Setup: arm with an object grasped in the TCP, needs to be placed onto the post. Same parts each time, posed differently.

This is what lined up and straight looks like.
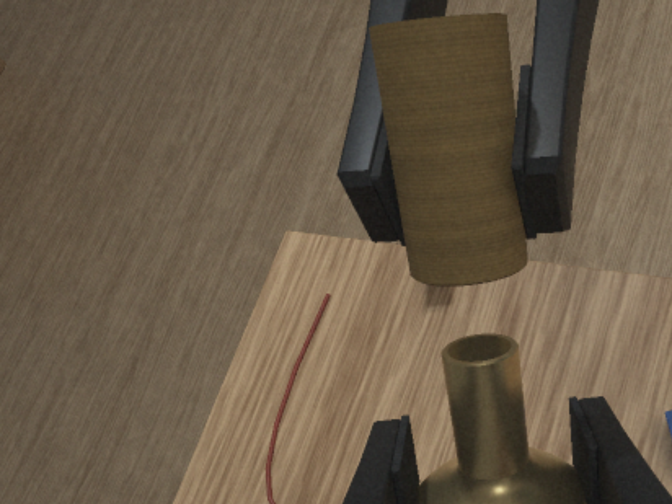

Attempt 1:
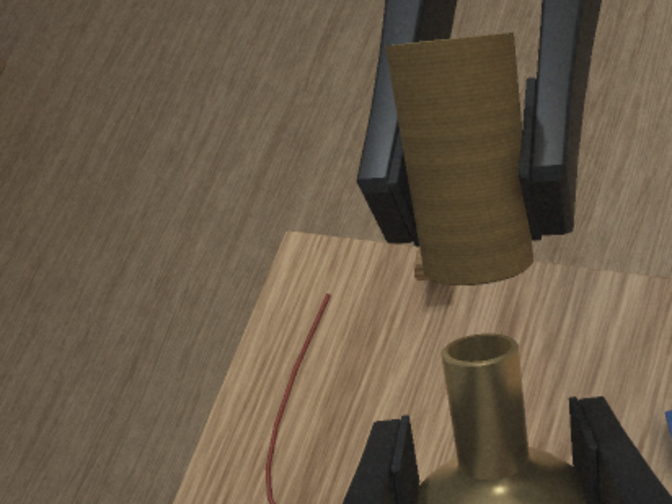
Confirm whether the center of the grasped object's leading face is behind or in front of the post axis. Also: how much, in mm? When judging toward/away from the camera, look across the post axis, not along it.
6 mm behind
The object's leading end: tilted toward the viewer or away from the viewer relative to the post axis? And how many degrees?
2.1° away
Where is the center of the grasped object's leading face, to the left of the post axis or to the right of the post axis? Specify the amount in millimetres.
1 mm right
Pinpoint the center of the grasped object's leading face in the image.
(479, 266)
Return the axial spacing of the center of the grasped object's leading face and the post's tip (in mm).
10

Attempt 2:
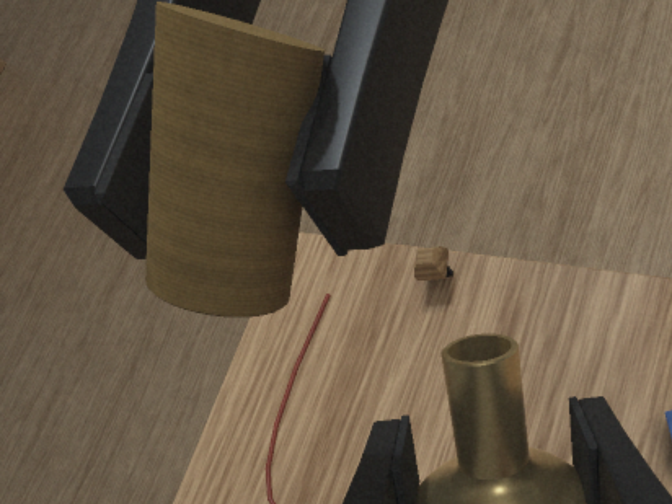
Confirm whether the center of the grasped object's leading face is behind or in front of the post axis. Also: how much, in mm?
1 mm in front
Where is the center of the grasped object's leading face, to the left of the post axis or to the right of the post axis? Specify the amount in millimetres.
31 mm left
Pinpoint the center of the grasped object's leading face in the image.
(220, 290)
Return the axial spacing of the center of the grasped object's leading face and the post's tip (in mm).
15

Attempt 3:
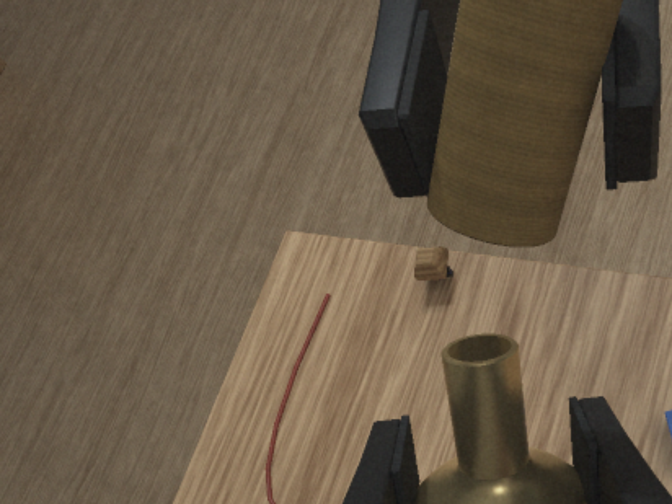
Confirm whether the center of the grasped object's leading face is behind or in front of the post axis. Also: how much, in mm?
7 mm in front
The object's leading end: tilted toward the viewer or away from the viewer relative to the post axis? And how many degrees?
9.3° away
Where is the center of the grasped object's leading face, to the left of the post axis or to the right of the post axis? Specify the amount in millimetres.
4 mm right
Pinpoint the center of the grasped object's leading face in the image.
(492, 219)
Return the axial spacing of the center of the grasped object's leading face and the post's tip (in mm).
19

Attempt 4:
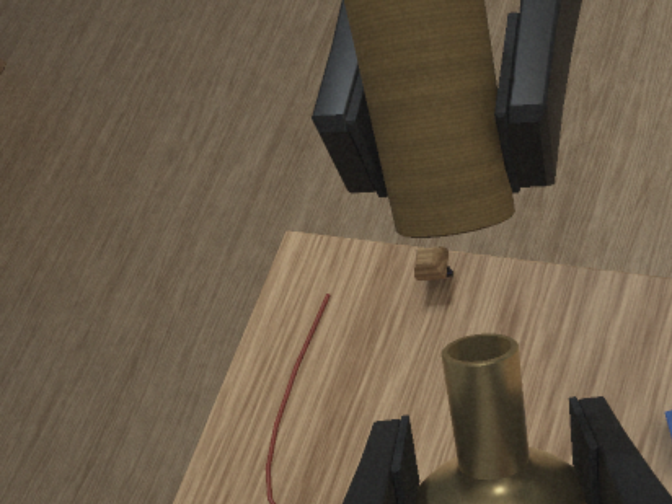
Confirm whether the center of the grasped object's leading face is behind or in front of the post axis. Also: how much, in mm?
1 mm behind
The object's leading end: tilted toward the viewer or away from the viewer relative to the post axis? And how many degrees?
0.9° toward
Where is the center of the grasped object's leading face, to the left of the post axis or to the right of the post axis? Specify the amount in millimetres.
1 mm left
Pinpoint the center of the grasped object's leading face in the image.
(456, 222)
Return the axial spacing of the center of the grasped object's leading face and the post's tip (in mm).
18

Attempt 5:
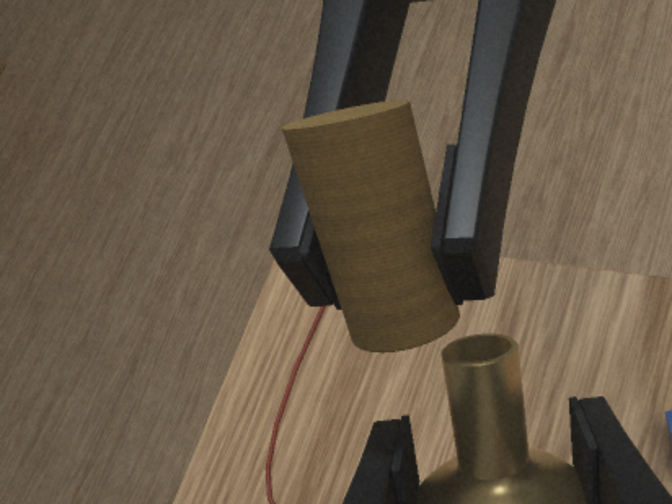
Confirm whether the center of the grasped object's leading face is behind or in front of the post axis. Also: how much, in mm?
4 mm behind
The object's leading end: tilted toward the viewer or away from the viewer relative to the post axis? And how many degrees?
2.5° away
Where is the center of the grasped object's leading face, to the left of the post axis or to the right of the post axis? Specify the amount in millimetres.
10 mm left
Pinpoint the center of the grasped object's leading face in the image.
(406, 327)
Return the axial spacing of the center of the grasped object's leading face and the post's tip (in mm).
3

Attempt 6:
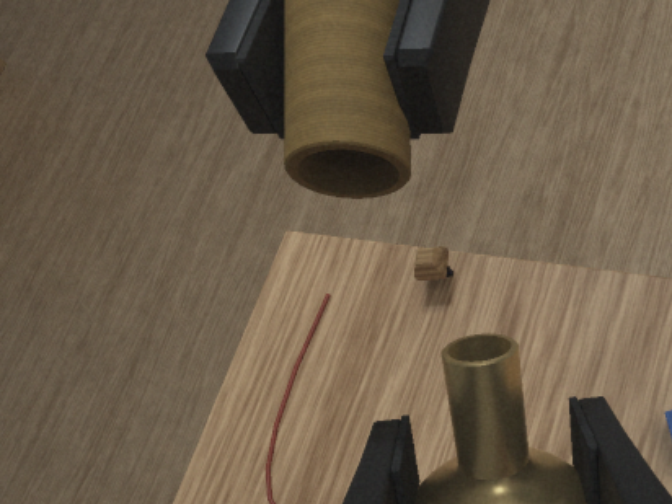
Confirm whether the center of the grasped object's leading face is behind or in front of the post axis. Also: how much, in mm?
5 mm behind
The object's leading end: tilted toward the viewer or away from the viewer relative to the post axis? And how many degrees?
33.8° toward
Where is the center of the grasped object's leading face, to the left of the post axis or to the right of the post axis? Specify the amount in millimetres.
14 mm left
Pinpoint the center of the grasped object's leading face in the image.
(349, 173)
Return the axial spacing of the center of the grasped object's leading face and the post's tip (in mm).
25

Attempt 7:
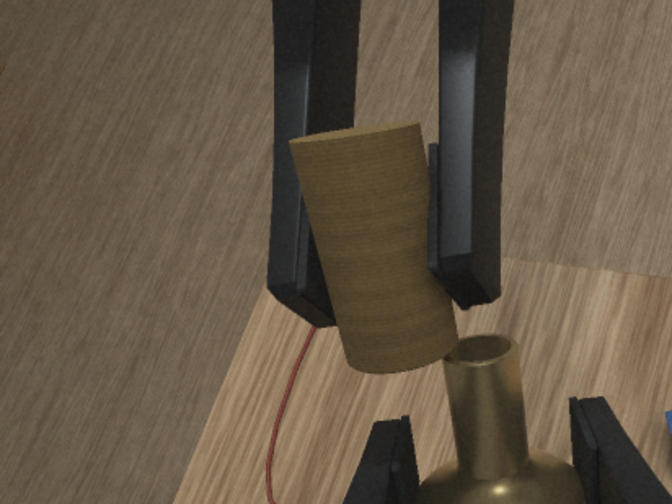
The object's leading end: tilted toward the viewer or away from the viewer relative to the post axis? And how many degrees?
0.7° toward
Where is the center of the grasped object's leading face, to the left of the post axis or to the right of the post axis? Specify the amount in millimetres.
11 mm left
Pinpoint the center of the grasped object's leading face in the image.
(403, 350)
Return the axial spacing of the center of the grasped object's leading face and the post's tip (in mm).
1
